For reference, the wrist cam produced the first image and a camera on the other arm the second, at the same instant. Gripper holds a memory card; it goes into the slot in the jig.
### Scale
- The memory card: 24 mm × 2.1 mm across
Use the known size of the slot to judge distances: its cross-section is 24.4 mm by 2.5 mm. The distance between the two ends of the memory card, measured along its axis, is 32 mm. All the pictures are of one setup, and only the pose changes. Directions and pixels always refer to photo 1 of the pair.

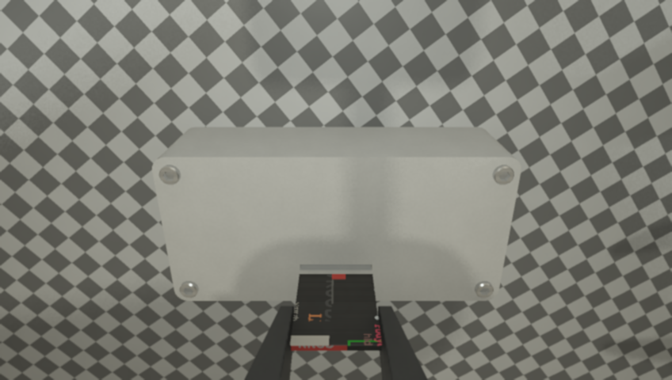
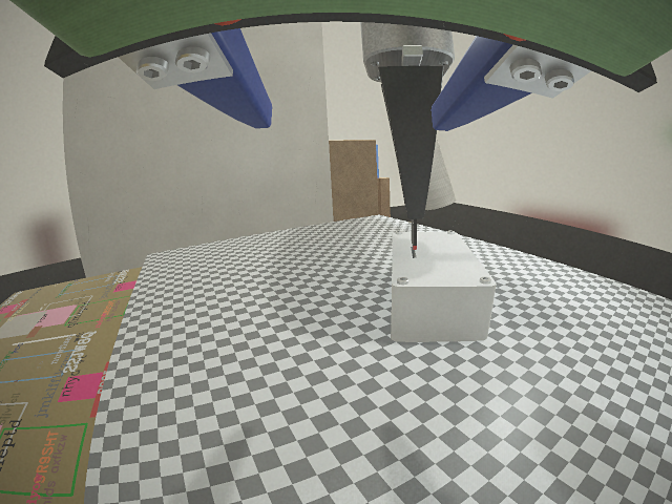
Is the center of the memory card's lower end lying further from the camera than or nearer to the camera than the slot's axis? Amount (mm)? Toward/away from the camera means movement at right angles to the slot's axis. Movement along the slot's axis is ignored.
0 mm

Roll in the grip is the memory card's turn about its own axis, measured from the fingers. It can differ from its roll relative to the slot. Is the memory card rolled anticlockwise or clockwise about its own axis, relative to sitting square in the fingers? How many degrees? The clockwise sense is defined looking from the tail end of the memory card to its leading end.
0 degrees

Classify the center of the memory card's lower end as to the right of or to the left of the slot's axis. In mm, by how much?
0 mm

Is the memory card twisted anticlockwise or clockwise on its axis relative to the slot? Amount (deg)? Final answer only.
0 degrees

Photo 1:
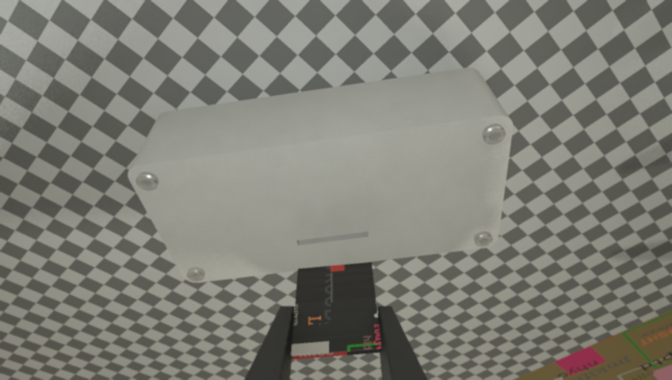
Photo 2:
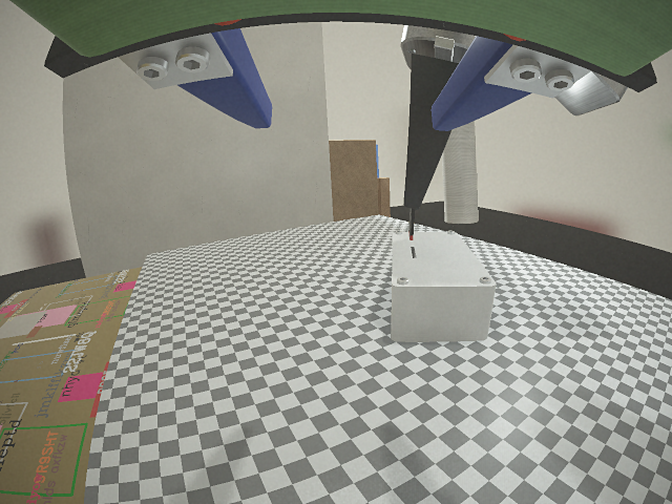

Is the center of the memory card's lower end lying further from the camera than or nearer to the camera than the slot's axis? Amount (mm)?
Further, 2 mm

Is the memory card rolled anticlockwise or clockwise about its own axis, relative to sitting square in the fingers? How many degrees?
Anticlockwise, 7 degrees

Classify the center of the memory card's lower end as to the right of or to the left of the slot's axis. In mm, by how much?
0 mm

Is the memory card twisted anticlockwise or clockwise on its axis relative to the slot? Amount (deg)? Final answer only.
Clockwise, 1 degree

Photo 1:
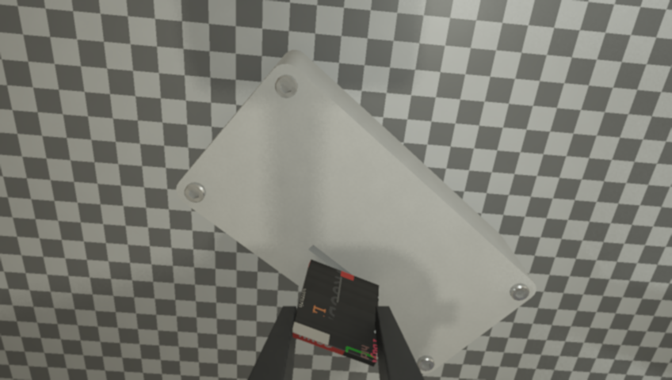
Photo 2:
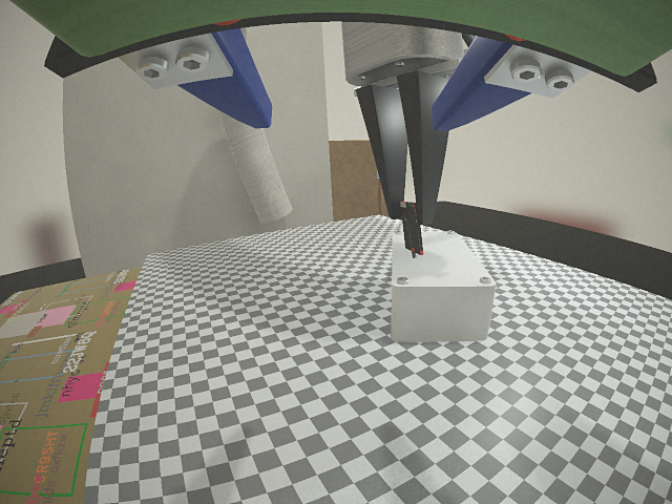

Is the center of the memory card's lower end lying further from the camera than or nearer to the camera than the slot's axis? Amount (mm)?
Further, 1 mm

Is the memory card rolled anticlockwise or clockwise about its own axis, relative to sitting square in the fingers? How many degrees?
Clockwise, 21 degrees

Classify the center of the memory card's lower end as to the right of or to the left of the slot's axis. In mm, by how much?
Right, 2 mm

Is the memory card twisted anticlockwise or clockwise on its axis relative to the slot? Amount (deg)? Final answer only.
Anticlockwise, 21 degrees

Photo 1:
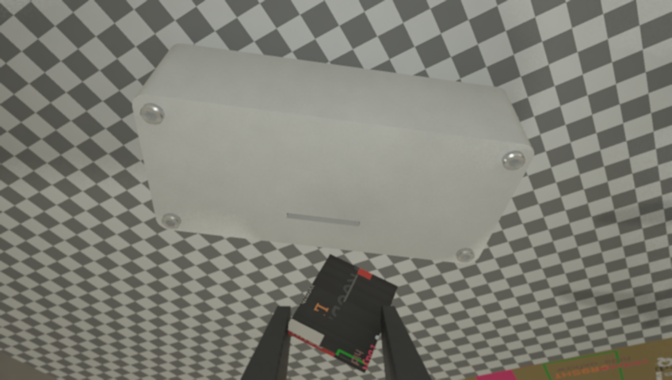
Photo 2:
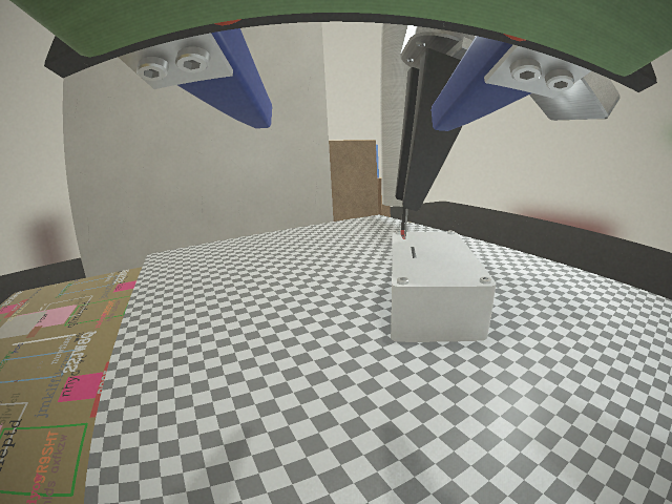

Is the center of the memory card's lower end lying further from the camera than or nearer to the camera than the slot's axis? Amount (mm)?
Further, 9 mm

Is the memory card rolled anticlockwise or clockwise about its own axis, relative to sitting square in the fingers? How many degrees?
Clockwise, 15 degrees

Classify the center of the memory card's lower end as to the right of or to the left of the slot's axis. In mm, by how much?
Right, 14 mm

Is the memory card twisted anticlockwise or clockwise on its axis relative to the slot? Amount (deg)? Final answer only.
Clockwise, 6 degrees

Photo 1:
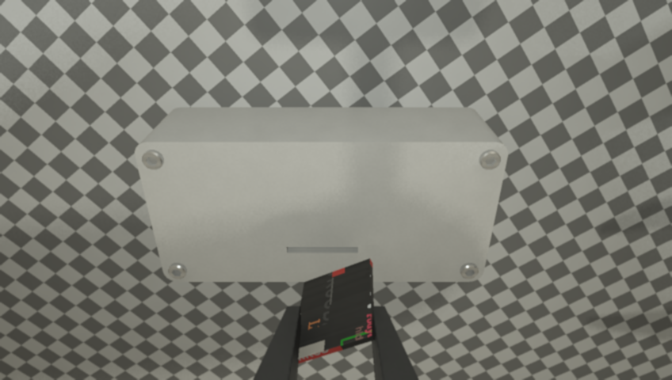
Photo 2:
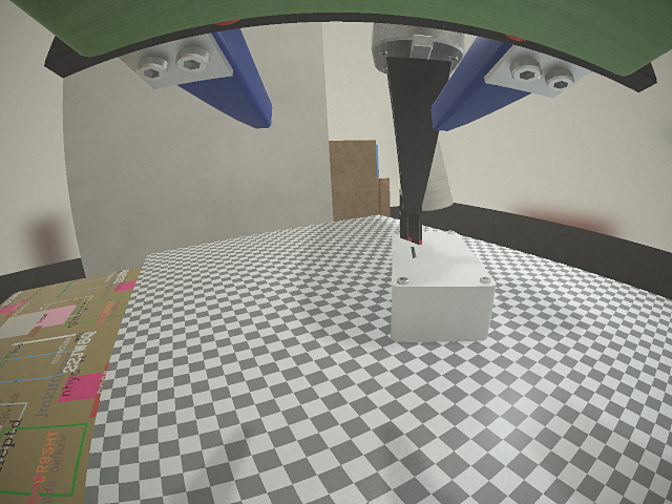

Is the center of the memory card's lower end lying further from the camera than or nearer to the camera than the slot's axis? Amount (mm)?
Further, 2 mm

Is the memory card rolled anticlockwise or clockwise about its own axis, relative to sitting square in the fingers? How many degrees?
Anticlockwise, 27 degrees

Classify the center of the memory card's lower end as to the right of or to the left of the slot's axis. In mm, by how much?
Right, 5 mm

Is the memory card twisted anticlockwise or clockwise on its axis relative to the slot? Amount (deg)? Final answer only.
Anticlockwise, 27 degrees
